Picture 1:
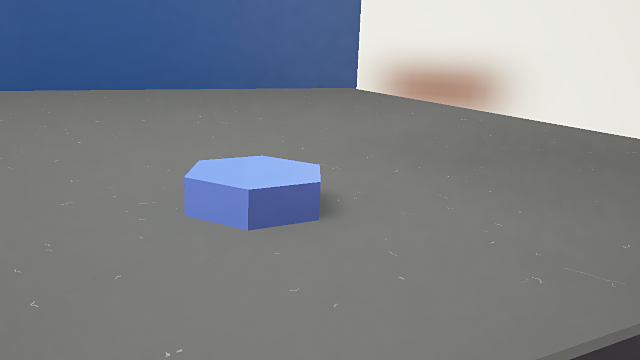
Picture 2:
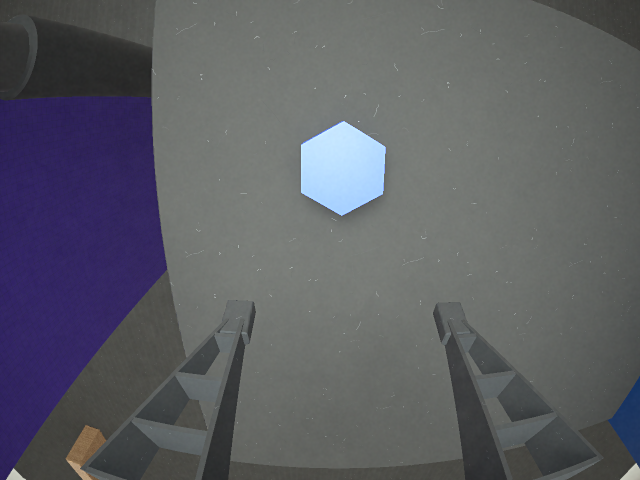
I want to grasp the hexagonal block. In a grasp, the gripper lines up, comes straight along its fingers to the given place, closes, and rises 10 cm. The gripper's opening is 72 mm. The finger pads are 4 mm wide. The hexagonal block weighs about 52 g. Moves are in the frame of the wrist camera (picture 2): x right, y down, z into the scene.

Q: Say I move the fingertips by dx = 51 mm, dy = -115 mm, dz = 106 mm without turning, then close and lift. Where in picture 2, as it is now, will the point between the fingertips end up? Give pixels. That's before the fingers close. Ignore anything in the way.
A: (401, 122)

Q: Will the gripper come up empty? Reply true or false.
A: true

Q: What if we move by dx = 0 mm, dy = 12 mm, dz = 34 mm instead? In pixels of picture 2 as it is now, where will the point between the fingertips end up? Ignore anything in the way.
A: (340, 319)

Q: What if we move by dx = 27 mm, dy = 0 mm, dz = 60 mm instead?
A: (385, 287)

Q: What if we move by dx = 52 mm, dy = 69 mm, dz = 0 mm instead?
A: (452, 443)

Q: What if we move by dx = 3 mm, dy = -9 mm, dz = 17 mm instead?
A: (351, 280)

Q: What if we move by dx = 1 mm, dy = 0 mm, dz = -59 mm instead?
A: (370, 363)

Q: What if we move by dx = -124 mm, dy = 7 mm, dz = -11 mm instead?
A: (67, 315)

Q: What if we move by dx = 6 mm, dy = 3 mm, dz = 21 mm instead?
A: (355, 305)

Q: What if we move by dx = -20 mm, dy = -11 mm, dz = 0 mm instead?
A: (296, 280)
